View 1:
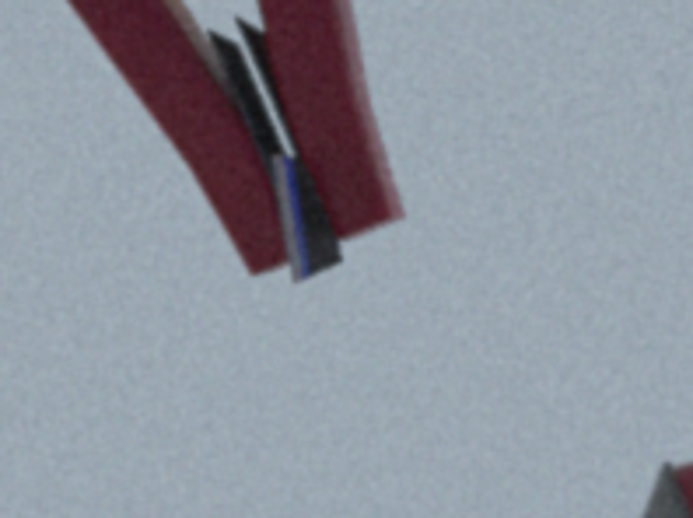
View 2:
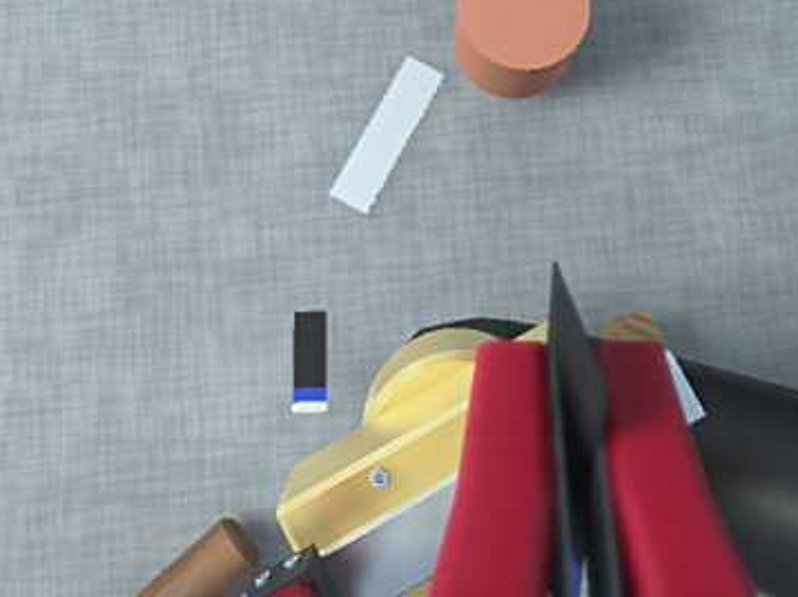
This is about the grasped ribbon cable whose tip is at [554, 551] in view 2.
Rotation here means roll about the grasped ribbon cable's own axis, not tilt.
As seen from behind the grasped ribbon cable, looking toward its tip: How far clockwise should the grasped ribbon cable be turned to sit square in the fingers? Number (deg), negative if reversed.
15
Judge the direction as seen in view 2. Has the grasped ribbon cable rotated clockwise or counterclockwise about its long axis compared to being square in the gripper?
Counterclockwise
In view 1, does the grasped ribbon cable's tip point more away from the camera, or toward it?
Toward
